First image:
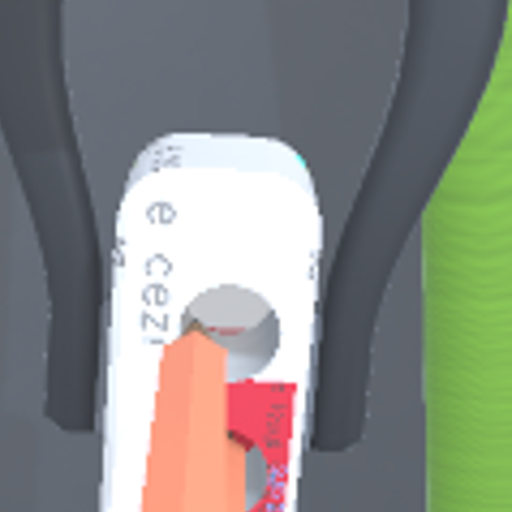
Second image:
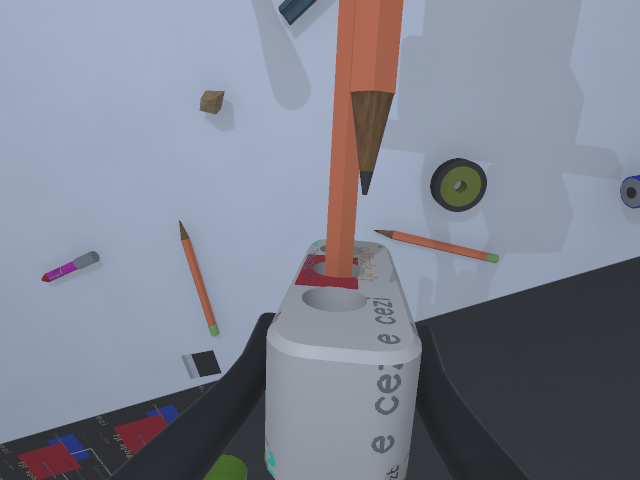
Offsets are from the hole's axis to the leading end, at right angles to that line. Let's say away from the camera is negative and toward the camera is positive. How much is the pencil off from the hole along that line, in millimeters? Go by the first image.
+8 mm

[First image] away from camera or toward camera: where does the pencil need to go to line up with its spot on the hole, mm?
away from camera, 8 mm

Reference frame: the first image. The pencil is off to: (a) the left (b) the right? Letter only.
a
